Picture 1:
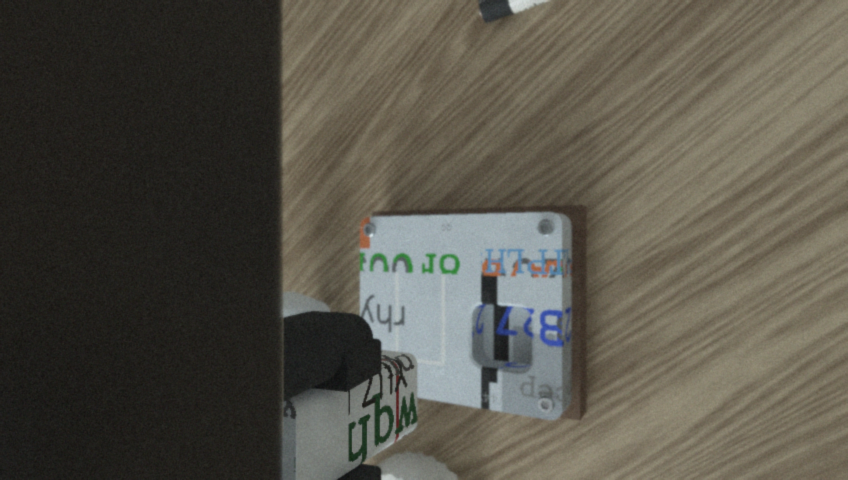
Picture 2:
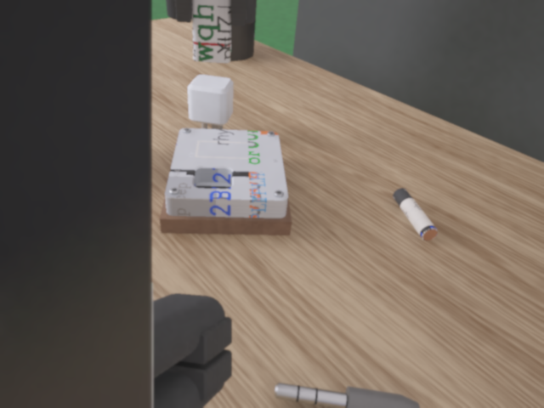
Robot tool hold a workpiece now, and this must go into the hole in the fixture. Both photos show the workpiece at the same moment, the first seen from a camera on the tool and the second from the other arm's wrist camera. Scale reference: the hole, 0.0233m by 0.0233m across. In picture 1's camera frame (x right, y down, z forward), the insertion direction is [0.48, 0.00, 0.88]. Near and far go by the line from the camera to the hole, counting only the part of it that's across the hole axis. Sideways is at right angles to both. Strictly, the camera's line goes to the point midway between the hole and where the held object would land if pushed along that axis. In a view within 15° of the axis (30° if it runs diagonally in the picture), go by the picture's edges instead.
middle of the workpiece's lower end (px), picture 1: [384, 387]
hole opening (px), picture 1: [500, 337]
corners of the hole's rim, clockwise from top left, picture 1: [470, 303], [531, 307], [531, 373], [470, 365]
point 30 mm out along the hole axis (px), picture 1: [466, 352]
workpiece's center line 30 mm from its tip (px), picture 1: [298, 426]
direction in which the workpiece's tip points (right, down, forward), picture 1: [0.48, 0.00, 0.88]
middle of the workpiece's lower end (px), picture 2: [212, 56]
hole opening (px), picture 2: [213, 176]
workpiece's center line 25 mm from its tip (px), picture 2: [212, 4]
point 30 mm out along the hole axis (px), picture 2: [213, 134]
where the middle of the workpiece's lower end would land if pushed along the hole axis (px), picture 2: [213, 175]
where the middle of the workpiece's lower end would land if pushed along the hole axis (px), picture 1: [495, 337]
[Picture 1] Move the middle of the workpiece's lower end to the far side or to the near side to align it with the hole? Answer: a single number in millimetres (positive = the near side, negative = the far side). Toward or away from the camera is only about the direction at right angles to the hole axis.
1.5
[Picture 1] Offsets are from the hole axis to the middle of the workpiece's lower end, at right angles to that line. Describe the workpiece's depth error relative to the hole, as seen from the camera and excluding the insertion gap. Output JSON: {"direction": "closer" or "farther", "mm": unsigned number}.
{"direction": "farther", "mm": 1.5}
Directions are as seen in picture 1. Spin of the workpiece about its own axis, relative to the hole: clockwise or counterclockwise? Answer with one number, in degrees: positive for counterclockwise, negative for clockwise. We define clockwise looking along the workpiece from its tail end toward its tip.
0
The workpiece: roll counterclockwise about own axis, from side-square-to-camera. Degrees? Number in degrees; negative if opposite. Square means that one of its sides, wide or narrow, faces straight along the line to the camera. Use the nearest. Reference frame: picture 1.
-27
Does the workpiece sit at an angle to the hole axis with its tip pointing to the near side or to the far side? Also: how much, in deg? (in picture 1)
0°
